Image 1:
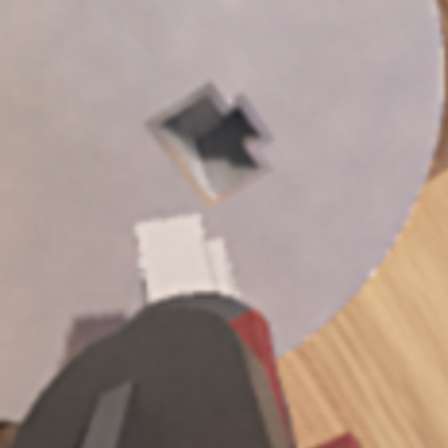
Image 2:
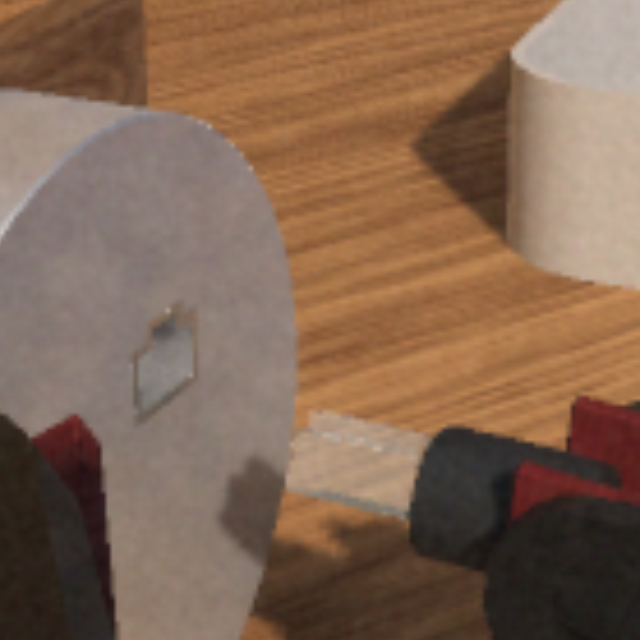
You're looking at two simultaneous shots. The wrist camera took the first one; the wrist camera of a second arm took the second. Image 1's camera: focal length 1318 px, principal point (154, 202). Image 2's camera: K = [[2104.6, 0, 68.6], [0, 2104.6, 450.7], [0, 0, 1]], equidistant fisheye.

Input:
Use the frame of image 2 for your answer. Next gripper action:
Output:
Turn the held Ethernet plug 27 degrees counterclockwise, as seen from its tail end. Move the held Ethernet plug 6.6 mm toward the top of the picture and 4.1 mm to the near side. Then slide it straight in.
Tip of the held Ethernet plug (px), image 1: (172, 264)
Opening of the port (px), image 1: (209, 146)
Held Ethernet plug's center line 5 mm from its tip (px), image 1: (178, 290)
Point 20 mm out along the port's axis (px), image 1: (236, 235)
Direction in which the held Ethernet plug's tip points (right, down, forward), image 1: [-0.10, -0.50, 0.86]
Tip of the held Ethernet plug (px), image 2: (310, 460)
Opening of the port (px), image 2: (166, 366)
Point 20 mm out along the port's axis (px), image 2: (325, 402)
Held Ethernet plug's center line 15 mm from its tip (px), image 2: (434, 490)
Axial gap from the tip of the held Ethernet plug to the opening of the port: 18.0 mm
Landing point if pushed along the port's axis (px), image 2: (169, 426)
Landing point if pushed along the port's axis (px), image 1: (154, 182)
